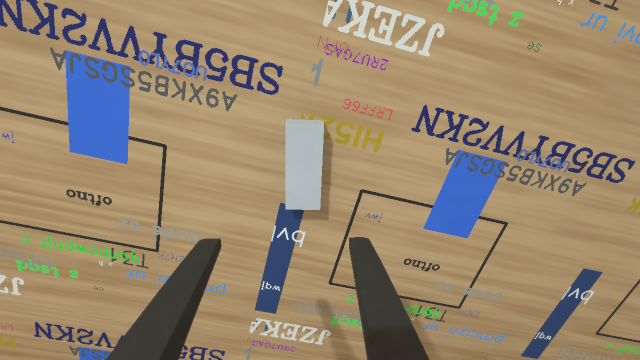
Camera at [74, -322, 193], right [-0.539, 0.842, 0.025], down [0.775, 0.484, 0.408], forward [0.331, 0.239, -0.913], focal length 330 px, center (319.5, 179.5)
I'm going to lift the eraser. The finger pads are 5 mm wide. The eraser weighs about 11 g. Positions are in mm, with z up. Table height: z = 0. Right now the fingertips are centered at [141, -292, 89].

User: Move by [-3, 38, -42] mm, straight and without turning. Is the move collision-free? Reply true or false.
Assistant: true

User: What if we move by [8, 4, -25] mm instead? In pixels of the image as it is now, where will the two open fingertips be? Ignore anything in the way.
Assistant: [234, 226] and [339, 226]

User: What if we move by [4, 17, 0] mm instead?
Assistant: [255, 268] and [378, 267]

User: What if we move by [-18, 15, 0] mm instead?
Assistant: [279, 224] and [409, 223]

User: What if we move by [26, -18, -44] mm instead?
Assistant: [187, 212] and [281, 211]

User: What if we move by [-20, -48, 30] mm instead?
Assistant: [44, 167] and [247, 166]

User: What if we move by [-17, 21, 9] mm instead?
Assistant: [290, 249] and [428, 247]

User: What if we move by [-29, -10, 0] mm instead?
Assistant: [230, 169] and [371, 168]
